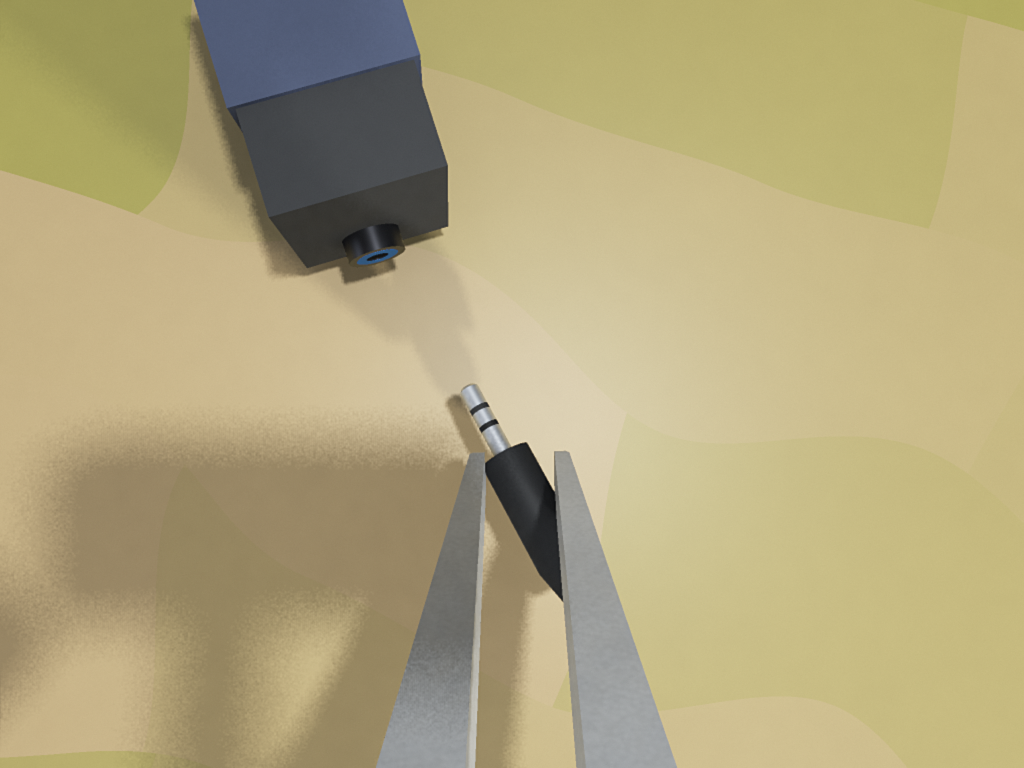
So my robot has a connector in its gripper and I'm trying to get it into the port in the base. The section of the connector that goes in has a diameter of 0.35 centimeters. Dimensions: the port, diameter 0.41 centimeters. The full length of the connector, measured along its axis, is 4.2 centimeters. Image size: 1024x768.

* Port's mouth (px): (377, 256)
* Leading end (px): (467, 386)
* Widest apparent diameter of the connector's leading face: 14 px
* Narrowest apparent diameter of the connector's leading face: 4 px
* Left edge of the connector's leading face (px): (461, 390)
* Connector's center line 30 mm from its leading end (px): (549, 537)
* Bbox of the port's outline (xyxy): [366, 252, 388, 261]
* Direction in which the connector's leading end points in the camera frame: [-0.47, -0.85, 0.24]
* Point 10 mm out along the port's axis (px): (394, 309)
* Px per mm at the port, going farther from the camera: 1.3
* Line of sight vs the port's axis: 77°
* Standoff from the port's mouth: 27.3 mm
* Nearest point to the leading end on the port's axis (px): (422, 401)
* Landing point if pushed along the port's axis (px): (421, 241)
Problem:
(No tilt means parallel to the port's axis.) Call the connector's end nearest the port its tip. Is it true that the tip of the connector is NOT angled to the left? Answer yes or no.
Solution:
no
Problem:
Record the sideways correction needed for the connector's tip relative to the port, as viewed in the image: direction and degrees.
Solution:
Right, 10°
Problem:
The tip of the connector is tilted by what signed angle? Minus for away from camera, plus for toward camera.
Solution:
-12°
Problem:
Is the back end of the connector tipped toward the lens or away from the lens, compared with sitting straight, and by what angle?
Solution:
Toward the lens, 12°
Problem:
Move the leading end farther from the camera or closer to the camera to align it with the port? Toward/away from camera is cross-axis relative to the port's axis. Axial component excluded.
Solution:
Farther
